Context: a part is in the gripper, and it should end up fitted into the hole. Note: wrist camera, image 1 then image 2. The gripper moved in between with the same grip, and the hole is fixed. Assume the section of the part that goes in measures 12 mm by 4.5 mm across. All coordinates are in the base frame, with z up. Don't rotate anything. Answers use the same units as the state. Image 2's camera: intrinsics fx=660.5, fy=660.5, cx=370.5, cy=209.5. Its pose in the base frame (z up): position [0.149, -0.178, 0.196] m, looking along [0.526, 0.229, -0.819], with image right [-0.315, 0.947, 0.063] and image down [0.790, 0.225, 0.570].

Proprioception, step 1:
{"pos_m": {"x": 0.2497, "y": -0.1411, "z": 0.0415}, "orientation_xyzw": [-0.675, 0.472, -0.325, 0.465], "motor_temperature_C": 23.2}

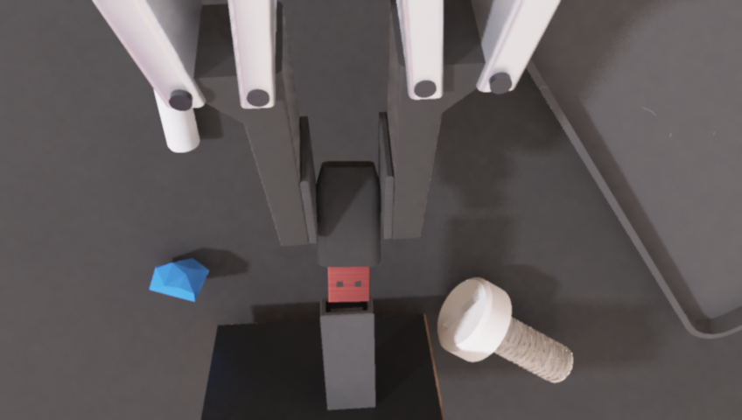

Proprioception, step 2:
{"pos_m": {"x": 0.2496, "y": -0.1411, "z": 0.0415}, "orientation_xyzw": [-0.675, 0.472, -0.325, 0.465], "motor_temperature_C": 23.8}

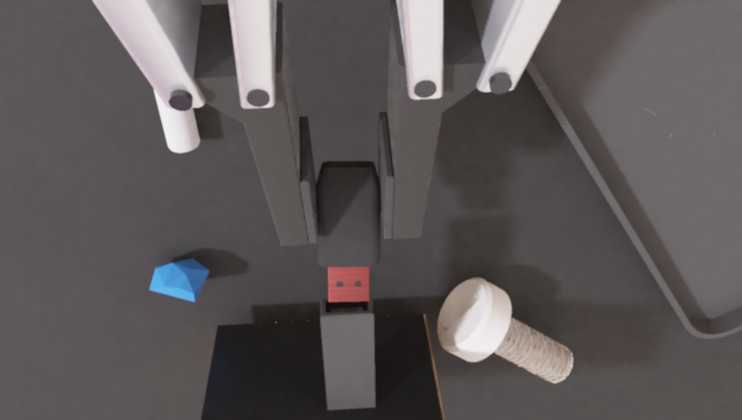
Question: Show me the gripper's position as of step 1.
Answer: {"x": 0.2497, "y": -0.1411, "z": 0.0415}
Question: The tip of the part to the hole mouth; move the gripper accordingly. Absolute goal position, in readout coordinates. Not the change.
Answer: {"x": 0.2526, "y": -0.1409, "z": 0.0413}
